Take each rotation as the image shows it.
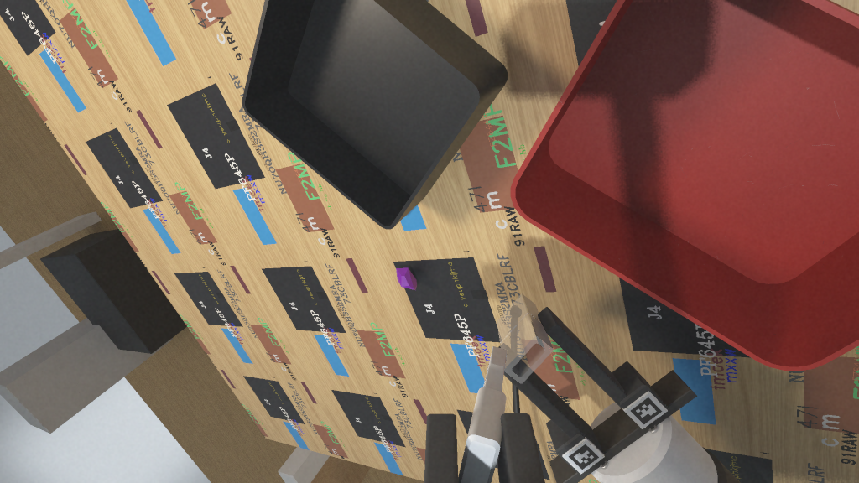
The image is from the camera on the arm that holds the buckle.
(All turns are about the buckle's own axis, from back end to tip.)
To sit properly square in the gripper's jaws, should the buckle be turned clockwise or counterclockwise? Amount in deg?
counterclockwise, 11 deg
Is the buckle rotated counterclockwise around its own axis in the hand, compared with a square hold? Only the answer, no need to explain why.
no
